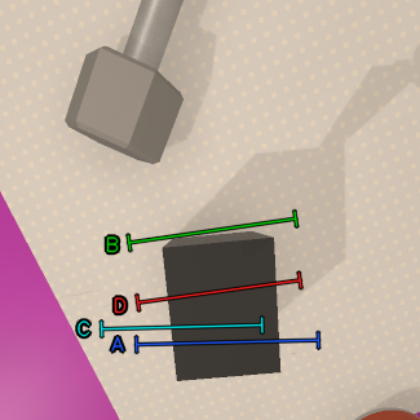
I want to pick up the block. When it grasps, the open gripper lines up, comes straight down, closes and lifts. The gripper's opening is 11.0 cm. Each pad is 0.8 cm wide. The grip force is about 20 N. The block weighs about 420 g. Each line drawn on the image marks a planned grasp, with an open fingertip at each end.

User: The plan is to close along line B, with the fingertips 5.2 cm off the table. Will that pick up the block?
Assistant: No
